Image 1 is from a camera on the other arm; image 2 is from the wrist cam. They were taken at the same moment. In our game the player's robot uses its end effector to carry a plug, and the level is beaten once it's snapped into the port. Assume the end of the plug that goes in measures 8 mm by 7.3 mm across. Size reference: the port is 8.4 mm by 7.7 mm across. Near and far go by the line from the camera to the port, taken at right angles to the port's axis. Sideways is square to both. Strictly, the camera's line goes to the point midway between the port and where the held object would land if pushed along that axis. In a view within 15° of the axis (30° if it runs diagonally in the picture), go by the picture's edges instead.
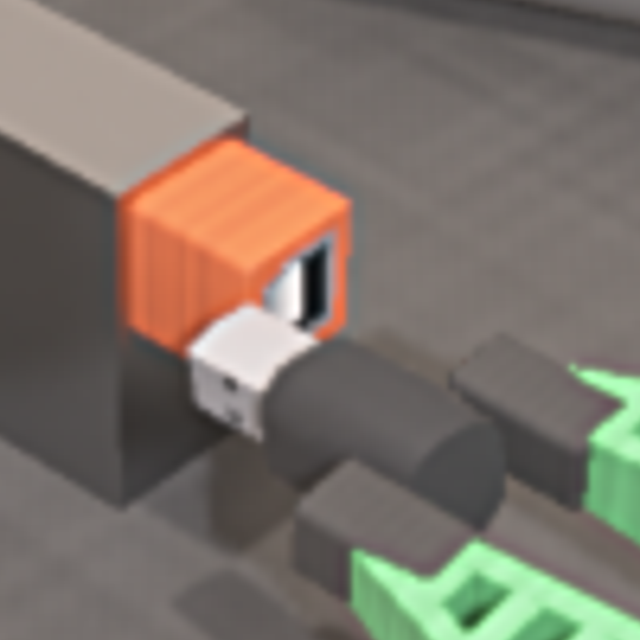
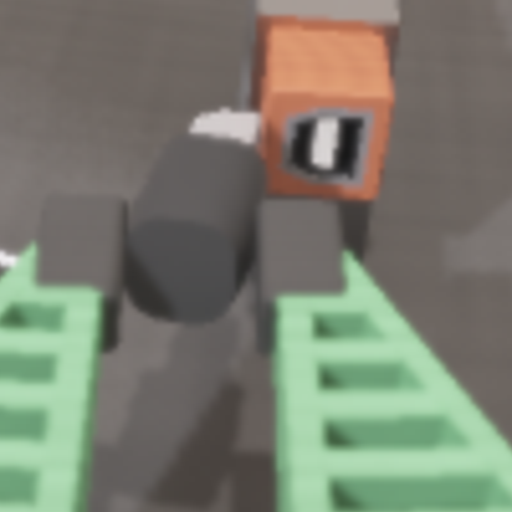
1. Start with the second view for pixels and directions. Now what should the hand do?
Swing the plug's tail end 7 degrees right and 10 degrees away from the camera, pivoting on its tip. Twist it 2 degrees clockwise, as seen from its tail end. Shift the plug 11.2 mm right and 1.4 mm away from the camera. Then slide it straight in.
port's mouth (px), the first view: (298,297)
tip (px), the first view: (222,358)
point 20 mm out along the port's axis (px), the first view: (469,392)
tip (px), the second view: (227,142)
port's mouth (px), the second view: (325,146)
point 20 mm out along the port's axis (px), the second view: (332,253)
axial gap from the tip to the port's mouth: 1.0 mm
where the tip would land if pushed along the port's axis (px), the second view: (227,137)
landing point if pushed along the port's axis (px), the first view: (214,353)

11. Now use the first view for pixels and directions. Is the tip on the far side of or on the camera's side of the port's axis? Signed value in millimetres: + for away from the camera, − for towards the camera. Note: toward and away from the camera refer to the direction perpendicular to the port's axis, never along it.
-8.0

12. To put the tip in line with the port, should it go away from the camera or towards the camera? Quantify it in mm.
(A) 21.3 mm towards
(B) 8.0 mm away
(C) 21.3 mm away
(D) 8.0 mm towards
B
